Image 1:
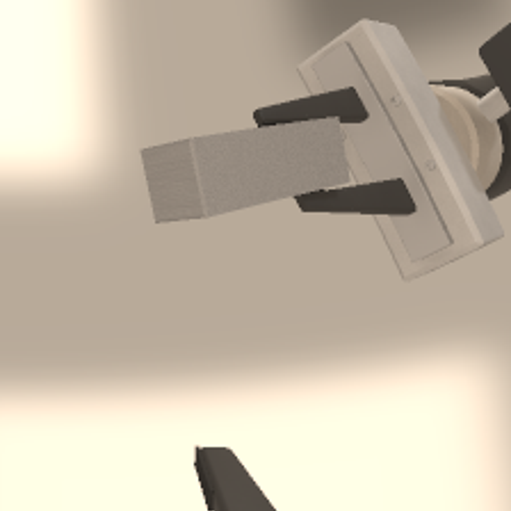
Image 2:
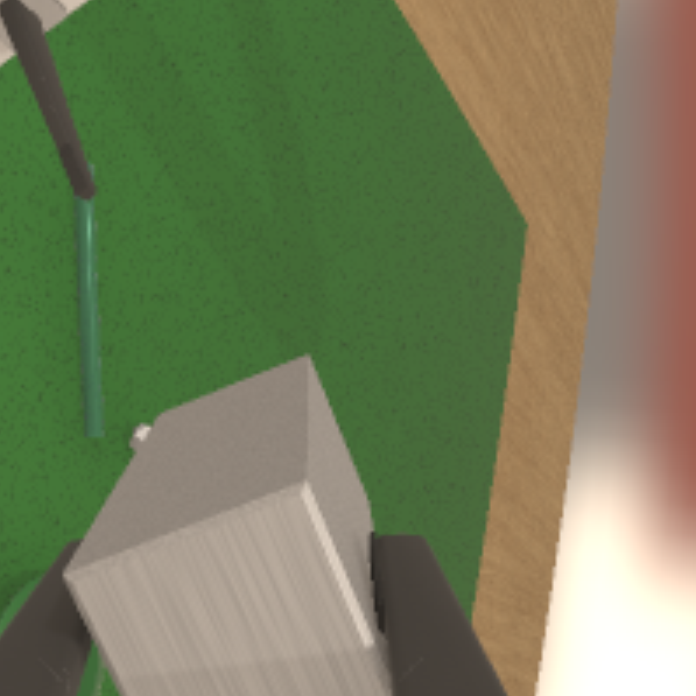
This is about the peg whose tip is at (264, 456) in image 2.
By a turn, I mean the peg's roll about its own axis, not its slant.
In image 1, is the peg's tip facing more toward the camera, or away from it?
Toward

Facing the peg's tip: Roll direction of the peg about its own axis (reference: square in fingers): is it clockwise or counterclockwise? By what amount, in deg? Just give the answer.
21.0° clockwise

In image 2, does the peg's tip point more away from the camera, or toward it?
Away
